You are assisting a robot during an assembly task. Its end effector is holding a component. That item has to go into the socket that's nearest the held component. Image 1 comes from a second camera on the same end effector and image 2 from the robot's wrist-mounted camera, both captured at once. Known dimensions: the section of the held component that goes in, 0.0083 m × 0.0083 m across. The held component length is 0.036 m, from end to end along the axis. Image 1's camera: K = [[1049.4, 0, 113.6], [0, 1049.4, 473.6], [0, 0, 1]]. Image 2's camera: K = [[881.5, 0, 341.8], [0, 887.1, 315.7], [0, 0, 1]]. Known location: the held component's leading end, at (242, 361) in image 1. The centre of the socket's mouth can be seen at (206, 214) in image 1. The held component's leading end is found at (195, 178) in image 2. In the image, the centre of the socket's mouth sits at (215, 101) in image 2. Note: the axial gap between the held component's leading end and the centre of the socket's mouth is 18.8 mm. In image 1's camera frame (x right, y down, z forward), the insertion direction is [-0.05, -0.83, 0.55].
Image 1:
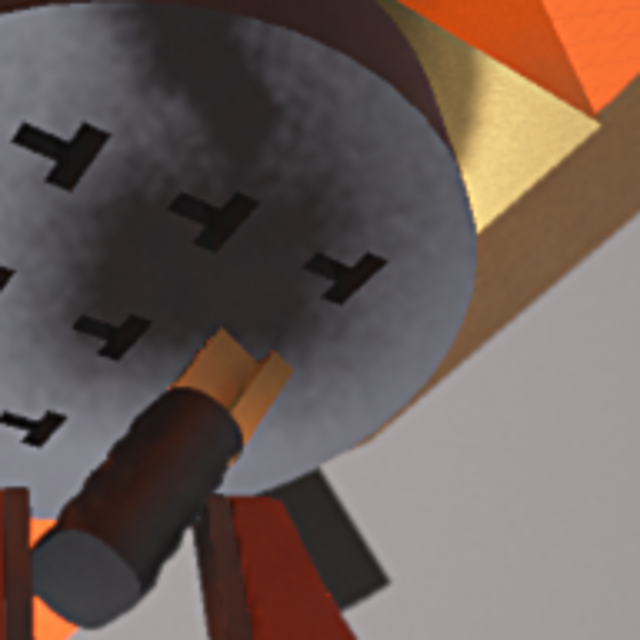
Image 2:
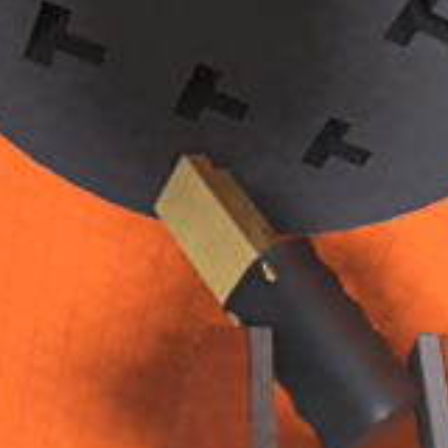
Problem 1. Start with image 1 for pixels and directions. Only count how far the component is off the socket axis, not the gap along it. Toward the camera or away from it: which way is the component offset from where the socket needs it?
Away
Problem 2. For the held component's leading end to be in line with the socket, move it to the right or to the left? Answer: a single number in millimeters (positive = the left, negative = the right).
+1.6
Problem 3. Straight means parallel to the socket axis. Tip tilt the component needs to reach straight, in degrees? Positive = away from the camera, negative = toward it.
-22°
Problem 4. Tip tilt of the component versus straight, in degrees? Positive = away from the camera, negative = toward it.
+22°
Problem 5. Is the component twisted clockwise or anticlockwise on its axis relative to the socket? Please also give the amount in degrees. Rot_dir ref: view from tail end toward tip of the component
clockwise, 3°
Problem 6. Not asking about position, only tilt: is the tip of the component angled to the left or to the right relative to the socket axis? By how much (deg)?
right, 26°
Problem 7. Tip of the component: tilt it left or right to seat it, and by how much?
Left by 26°
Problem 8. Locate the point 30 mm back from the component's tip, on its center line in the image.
(115, 534)
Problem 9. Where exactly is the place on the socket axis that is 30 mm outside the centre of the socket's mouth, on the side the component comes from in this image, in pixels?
(236, 428)
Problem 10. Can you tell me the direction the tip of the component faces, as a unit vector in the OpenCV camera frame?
[0.45, -0.57, 0.69]
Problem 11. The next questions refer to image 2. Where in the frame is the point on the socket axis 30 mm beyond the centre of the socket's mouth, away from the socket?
(219, 268)
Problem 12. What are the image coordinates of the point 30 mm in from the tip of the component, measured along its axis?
(345, 382)
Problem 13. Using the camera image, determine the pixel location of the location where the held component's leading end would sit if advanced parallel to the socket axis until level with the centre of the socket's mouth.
(195, 80)
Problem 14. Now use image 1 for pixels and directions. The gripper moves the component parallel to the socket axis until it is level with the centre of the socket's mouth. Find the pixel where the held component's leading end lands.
(223, 236)
